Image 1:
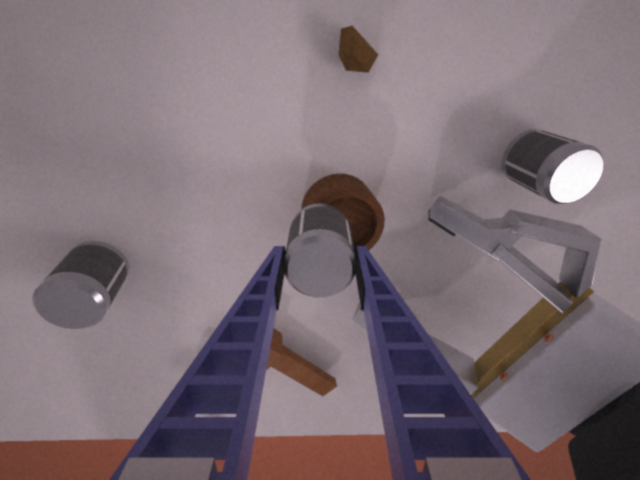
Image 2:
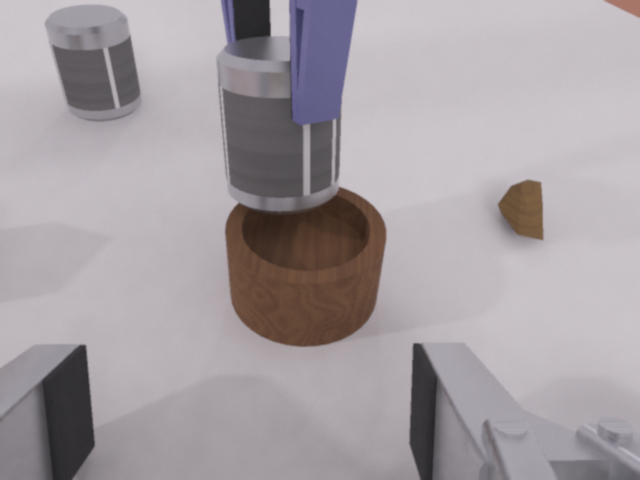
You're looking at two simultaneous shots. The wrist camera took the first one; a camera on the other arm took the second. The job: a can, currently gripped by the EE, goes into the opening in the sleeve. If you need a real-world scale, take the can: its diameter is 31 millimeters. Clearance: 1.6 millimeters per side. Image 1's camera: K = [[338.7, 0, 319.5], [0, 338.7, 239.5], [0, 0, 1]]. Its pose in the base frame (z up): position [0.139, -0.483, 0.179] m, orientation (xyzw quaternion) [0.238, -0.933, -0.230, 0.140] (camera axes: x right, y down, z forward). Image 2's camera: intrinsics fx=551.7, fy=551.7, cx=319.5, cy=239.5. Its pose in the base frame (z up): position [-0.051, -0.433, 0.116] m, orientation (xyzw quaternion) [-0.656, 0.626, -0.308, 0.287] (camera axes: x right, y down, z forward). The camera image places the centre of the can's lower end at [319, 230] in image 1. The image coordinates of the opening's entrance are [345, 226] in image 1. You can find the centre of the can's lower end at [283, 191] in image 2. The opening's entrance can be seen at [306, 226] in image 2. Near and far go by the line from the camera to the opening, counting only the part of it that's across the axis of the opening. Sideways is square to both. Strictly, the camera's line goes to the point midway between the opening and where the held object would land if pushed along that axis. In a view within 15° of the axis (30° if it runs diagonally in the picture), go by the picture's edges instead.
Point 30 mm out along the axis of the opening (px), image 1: [360, 257]
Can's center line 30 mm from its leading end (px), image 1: [319, 259]
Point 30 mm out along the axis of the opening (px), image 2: [310, 125]
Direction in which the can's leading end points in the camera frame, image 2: [-0.01, 0.85, 0.52]
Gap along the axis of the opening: 2 mm
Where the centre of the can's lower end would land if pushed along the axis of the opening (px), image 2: [283, 197]
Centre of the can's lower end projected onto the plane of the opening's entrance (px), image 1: [319, 228]
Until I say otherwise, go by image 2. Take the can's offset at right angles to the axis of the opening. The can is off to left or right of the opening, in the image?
Left
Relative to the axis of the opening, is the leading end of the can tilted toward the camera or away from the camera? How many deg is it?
Toward, 9°
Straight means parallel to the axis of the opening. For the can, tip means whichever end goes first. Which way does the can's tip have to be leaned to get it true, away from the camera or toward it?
Away
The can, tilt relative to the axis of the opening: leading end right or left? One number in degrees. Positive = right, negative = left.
2
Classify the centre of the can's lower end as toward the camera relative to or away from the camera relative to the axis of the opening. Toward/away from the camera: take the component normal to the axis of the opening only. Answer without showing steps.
Away
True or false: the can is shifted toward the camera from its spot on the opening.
False
